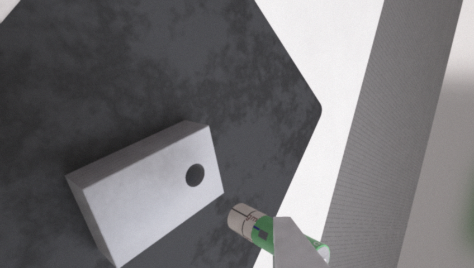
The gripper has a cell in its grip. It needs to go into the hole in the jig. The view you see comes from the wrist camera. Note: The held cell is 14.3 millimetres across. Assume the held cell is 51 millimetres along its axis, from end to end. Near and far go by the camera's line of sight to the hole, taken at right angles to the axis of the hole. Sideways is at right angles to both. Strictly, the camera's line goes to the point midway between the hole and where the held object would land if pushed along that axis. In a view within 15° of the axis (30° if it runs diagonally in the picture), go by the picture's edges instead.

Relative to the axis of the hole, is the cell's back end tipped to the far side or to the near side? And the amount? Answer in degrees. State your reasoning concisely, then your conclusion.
Tip at [237, 216]
20 mm back along its center line: [265, 231]
If it were straight, that would be at [268, 231]
The difference has a component of 2.2 px to the near side
At about 1.17 px/mm, that's 2.2 / 1.17 = 1.9 mm
Its back end leans asin(1.9 / 20) = 5° that way, so its tip points to the far side
So: Near side, 5°
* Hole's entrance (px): [195, 175]
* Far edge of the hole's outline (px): [203, 179]
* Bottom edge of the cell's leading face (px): [232, 229]
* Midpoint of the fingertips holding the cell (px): [281, 235]
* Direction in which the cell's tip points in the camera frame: [-0.64, -0.15, 0.76]
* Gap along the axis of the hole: 44.7 mm
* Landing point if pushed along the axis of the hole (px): [186, 191]
